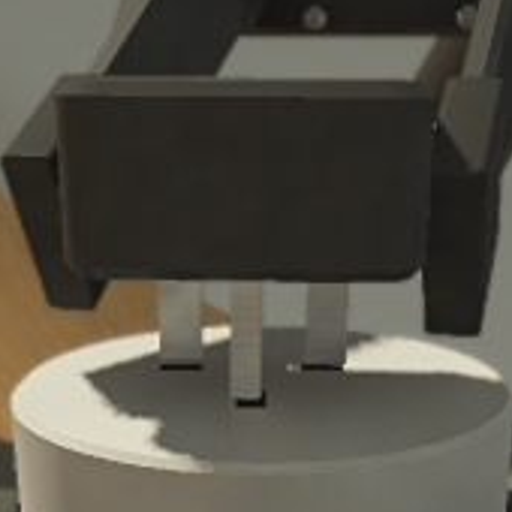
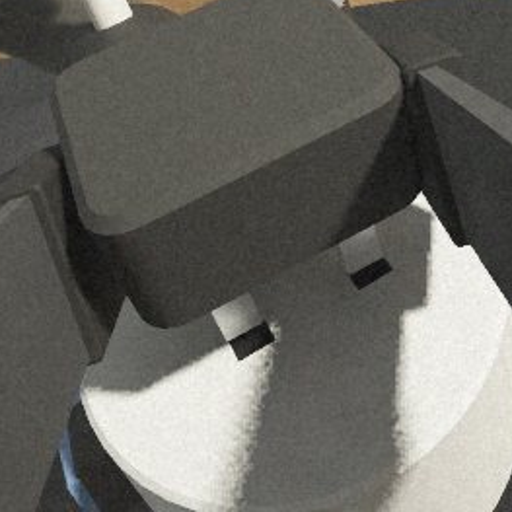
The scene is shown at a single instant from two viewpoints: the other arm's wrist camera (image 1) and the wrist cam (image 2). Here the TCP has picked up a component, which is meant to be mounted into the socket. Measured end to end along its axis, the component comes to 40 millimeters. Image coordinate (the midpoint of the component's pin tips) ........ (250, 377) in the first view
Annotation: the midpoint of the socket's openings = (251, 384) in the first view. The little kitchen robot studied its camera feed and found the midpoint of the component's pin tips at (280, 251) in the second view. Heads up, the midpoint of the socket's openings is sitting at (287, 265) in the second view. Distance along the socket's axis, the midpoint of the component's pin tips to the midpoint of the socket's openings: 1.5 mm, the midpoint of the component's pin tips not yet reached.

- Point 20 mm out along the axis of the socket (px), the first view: (250, 246)
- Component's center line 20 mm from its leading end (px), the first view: (250, 237)
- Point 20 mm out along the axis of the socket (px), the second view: (256, 186)
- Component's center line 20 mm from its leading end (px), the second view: (248, 172)
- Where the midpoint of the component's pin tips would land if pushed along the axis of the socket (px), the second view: (282, 257)
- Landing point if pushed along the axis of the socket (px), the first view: (250, 388)
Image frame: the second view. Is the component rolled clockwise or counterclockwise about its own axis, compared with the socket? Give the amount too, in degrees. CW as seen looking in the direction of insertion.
3 deg clockwise
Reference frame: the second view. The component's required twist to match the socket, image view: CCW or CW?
CCW
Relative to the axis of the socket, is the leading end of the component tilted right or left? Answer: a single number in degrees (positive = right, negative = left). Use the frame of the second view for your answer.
0
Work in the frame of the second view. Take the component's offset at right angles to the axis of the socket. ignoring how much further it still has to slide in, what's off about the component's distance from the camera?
it's too far
